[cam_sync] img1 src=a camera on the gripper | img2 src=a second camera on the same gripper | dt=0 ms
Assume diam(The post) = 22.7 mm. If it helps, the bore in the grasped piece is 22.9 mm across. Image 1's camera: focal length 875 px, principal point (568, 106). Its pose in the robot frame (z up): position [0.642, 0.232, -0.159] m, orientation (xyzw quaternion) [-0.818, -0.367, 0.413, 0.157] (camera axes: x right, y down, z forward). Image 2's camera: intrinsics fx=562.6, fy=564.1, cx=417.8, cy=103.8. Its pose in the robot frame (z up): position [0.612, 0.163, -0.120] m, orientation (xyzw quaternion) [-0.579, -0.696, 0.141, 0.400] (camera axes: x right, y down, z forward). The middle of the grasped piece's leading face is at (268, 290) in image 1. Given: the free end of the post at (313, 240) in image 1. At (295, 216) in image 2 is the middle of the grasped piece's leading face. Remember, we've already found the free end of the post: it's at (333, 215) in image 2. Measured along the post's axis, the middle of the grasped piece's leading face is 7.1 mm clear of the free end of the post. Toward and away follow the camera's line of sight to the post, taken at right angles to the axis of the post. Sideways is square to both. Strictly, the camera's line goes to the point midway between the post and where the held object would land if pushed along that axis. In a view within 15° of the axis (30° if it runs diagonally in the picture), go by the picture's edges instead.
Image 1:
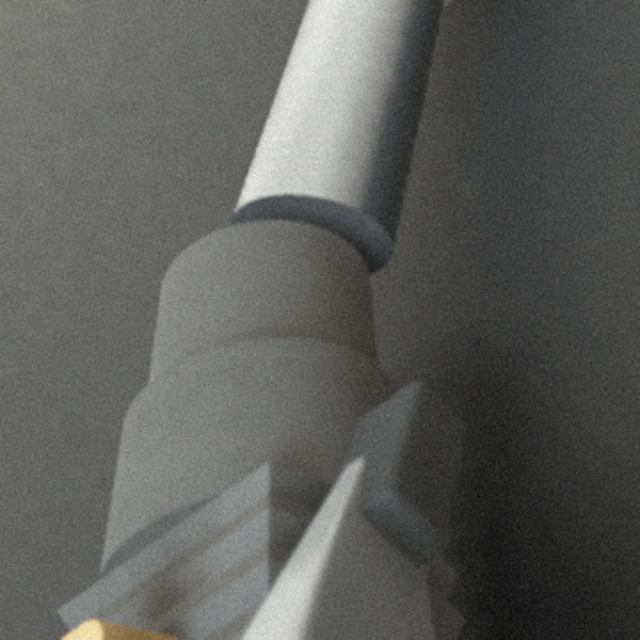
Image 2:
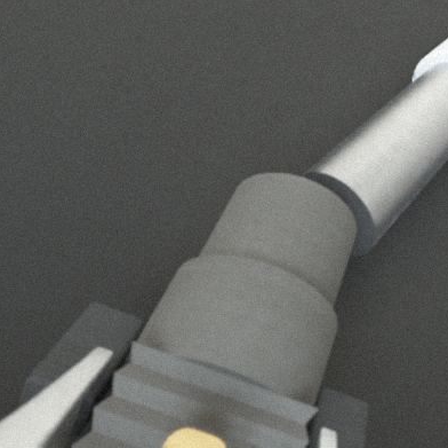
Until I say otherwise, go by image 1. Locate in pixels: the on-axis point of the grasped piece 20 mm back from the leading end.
(267, 414)
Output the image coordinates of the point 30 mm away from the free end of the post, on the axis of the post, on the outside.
(253, 454)
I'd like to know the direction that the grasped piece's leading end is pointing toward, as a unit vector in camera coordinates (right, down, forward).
[-0.25, -0.59, 0.77]
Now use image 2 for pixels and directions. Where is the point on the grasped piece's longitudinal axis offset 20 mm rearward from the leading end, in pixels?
(259, 299)
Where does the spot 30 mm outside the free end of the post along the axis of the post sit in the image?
(235, 311)
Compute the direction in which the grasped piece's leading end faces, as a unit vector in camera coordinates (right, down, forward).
[0.18, -0.64, 0.75]
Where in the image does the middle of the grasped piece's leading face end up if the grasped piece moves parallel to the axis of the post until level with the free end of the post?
(316, 197)
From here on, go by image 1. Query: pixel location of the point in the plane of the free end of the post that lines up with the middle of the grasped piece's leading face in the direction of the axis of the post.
(282, 247)
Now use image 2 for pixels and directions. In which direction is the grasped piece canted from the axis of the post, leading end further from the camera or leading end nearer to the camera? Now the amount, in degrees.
4° further
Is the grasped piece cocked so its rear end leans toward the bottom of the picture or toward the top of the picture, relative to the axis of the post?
down
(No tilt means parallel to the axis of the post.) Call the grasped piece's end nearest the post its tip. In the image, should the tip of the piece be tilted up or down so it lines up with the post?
down
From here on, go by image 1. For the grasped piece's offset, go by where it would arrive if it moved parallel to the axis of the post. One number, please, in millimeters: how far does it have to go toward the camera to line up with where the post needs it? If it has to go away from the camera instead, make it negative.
+4 mm
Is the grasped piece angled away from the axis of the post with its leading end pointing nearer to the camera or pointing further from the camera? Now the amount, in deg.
17° further
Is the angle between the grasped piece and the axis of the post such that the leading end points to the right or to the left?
left
